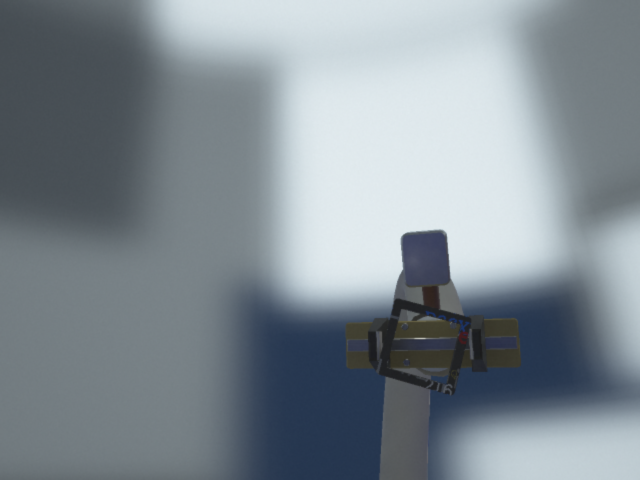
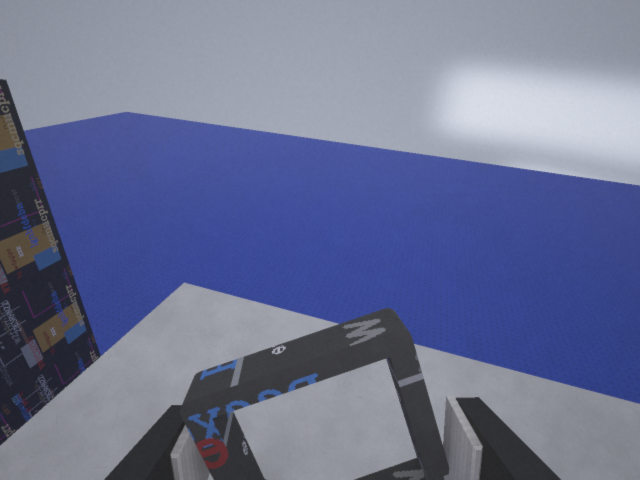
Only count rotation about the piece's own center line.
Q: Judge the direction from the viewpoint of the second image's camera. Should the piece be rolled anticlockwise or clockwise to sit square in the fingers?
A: clockwise
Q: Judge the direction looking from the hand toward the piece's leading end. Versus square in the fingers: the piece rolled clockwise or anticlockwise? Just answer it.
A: anticlockwise
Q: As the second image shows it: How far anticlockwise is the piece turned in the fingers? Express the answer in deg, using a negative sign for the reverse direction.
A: 17
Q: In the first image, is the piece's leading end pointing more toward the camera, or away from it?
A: toward
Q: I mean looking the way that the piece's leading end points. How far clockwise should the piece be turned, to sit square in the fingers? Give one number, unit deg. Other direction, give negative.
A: 17
